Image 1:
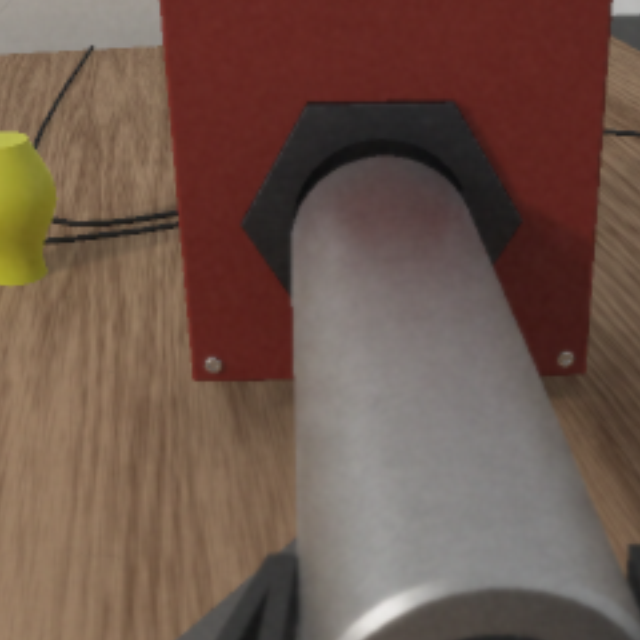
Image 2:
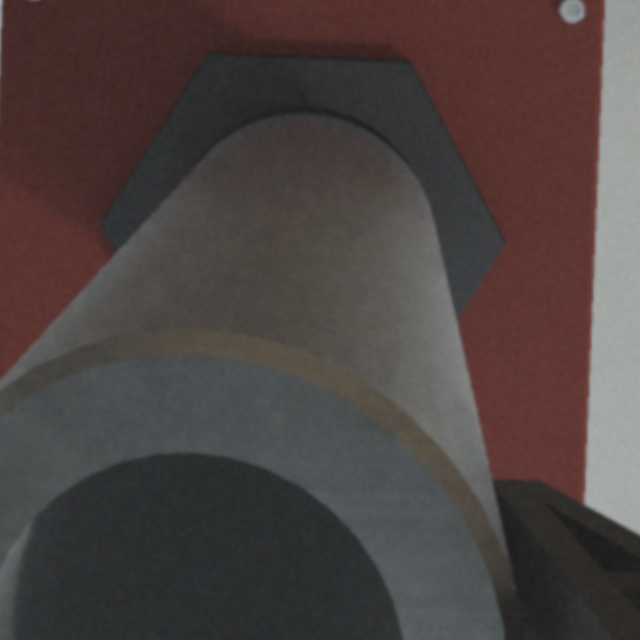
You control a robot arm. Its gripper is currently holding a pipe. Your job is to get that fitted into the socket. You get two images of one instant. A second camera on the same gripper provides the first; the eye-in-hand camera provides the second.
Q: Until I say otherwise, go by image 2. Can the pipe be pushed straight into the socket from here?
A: No. Swing the pipe's rear end 4° right, pivoting on its tip. Then guide it straight in.
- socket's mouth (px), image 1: [381, 223]
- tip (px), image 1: [382, 243]
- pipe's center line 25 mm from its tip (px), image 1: [393, 291]
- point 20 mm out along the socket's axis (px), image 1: [383, 259]
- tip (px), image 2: [303, 246]
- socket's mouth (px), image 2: [302, 233]
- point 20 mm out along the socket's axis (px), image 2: [303, 257]
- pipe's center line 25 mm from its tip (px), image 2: [293, 280]
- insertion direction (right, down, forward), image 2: [0.04, 0.00, 1.00]
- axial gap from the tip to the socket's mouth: 11 mm
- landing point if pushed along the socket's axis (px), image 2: [302, 232]
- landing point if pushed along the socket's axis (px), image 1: [381, 224]

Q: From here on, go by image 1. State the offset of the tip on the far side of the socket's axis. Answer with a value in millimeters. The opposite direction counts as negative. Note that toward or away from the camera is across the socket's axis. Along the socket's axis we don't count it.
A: 0
